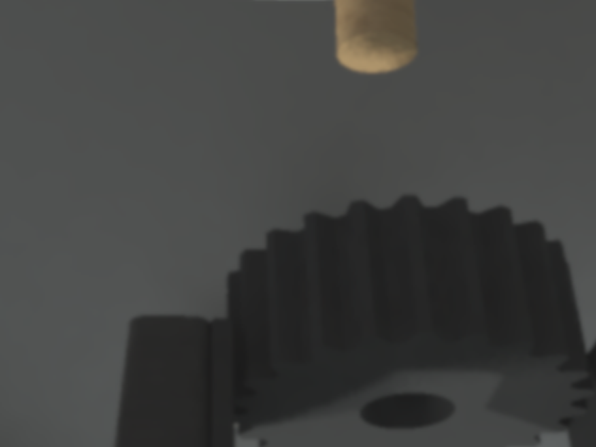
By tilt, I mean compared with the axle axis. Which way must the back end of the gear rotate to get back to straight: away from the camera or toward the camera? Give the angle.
Away from the camera, 10°

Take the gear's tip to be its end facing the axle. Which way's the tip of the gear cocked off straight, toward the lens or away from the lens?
Away

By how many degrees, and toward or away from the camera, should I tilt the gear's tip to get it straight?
10 degrees, toward the camera.

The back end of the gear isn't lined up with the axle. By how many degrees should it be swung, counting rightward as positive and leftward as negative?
-3°

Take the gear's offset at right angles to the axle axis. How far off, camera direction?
0.9 mm too far from the camera.
